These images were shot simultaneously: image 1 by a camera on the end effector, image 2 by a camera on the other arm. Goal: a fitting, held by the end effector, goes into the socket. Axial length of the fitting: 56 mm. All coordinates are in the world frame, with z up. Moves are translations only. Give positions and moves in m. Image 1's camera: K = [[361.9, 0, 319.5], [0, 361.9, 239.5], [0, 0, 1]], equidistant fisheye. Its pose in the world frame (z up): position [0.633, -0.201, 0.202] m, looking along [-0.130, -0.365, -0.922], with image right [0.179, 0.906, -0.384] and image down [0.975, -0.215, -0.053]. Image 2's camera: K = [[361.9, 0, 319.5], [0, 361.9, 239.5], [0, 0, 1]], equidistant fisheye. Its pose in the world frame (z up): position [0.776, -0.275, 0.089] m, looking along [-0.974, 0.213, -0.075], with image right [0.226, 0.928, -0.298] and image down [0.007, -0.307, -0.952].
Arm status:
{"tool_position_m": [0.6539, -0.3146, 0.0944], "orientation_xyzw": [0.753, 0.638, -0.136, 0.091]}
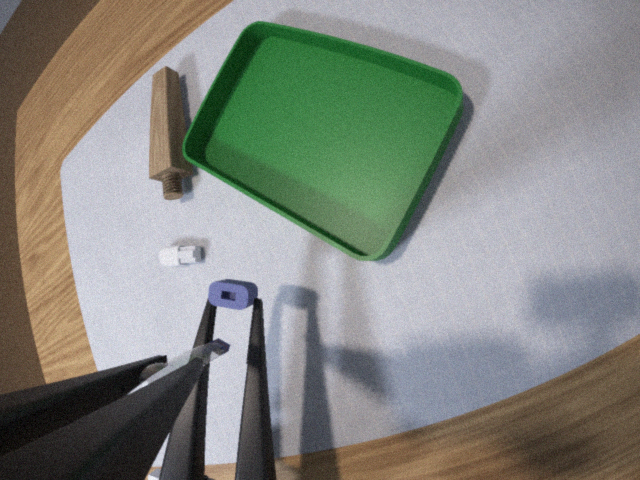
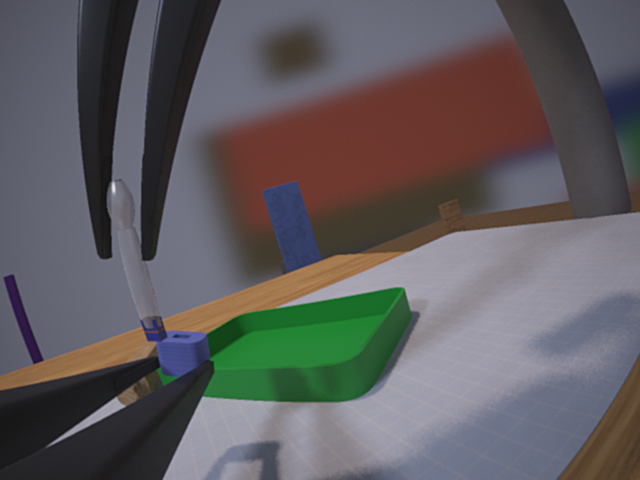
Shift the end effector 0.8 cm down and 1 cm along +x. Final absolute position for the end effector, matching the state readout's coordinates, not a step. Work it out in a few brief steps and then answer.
Now at [0.6539, -0.3146, 0.0944]
Move by [0.0100, 0.0000, -0.0080]
x: 0.6539 + 0.0100 = 0.6639
y: -0.3146 + 0.0000 = -0.3146
z: 0.0944 - 0.0080 = 0.0864
=> [0.6639, -0.3146, 0.0864]
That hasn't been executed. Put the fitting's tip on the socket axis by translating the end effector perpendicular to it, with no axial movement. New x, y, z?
[0.6313, -0.3096, 0.0951]
